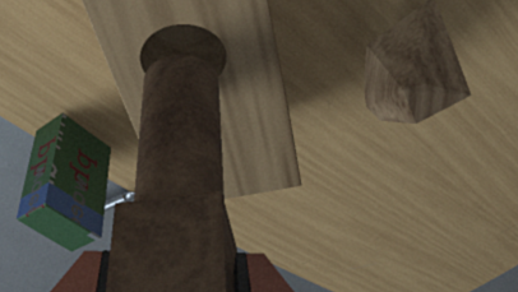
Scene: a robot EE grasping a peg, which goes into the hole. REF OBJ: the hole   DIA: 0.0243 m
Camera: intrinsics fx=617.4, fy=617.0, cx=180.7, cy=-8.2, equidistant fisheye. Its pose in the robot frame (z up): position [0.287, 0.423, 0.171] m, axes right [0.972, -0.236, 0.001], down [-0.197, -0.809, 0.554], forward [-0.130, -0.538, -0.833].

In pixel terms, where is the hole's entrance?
(183, 58)
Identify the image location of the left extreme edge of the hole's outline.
(139, 58)
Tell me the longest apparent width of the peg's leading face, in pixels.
60
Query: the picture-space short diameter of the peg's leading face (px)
44
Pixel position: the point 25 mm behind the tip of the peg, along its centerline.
(180, 145)
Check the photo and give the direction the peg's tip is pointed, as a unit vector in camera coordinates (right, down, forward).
[0.01, -0.57, 0.82]
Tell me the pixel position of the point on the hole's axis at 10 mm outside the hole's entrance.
(183, 82)
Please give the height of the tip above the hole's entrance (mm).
2
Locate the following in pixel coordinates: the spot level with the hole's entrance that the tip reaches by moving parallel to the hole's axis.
(181, 73)
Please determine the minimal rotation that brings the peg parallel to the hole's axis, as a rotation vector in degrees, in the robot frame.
[-1, 1, 0]
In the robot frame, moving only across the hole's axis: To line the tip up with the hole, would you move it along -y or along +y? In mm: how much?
5 mm +y
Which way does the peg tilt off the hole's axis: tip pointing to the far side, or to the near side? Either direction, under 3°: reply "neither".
neither
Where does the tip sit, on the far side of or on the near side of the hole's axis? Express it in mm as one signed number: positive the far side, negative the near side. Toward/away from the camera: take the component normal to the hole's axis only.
+5
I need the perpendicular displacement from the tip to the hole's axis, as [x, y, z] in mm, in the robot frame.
[1.8, 5.2, 0.0]
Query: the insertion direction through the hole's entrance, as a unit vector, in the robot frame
[0.00, 0.00, -1.00]
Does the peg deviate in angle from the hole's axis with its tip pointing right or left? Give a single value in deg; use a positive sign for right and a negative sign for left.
+1
